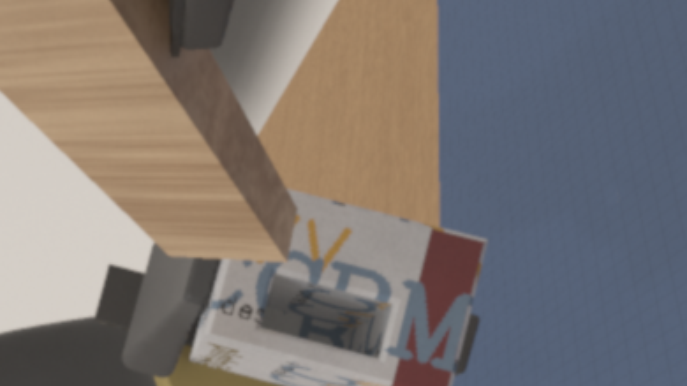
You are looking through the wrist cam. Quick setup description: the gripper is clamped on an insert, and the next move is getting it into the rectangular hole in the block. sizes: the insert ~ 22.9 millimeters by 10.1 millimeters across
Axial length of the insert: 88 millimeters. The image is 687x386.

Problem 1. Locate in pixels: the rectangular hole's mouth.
(327, 314)

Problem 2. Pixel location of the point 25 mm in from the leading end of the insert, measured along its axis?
(186, 175)

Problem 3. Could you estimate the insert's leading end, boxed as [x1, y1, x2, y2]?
[172, 209, 294, 260]

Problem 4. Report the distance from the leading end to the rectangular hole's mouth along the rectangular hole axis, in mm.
14.1 mm

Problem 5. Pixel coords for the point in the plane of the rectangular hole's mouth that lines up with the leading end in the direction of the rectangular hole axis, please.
(222, 254)

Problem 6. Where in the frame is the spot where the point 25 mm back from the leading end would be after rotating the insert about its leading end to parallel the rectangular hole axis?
(254, 185)

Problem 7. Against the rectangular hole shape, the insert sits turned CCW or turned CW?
CCW

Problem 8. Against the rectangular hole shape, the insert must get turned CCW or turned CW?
CW

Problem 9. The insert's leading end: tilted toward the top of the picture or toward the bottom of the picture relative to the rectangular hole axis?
down

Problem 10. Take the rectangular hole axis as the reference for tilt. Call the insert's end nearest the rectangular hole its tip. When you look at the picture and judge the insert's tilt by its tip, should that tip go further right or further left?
The tip should go further left.

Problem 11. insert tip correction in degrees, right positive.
-24

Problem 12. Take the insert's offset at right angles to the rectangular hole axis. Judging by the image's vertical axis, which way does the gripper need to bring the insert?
Down

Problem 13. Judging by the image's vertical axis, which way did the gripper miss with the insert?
Up
